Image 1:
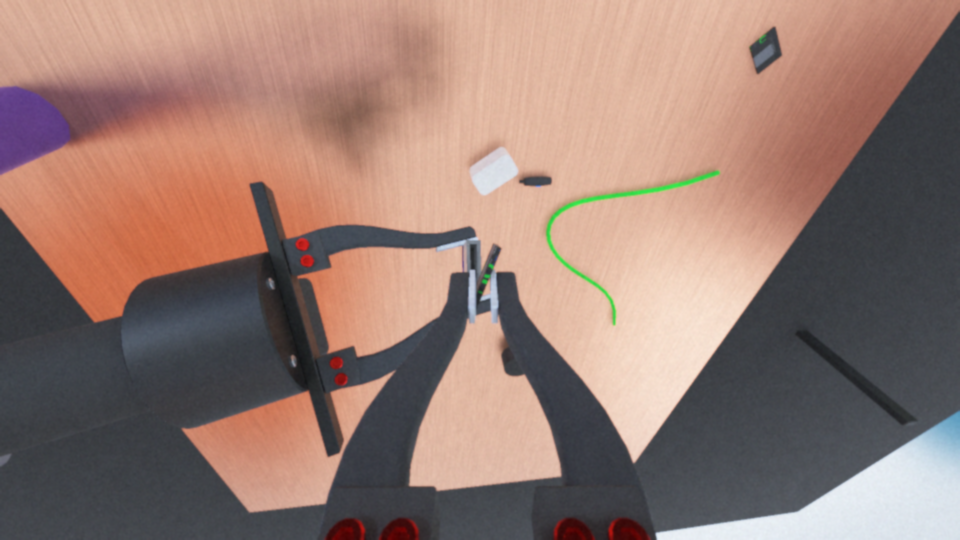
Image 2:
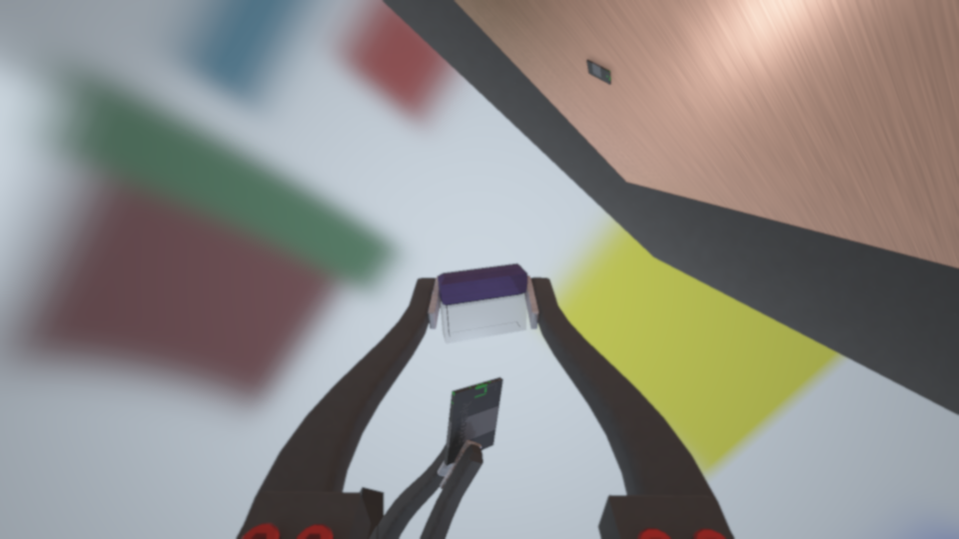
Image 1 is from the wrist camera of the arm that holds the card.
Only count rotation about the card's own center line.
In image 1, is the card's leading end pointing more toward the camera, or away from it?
away
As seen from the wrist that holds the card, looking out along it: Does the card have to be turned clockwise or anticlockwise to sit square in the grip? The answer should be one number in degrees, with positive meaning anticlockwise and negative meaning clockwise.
23
